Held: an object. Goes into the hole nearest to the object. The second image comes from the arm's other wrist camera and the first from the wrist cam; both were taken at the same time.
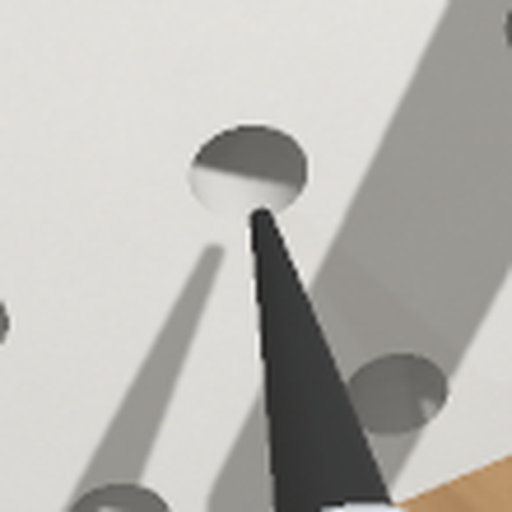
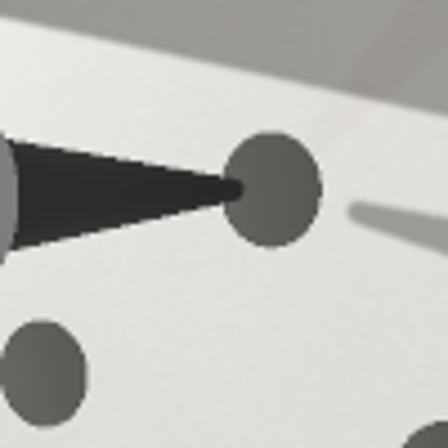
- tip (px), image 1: [261, 217]
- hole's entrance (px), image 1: [248, 174]
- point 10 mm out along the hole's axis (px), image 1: [267, 247]
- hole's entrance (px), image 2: [270, 189]
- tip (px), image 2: [234, 189]
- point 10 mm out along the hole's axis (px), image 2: [210, 191]
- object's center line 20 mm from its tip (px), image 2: [99, 193]
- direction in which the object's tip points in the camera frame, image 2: [0.68, 0.01, 0.73]
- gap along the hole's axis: 6.0 mm
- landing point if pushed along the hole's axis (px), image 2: [269, 188]
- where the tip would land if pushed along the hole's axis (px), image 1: [249, 173]
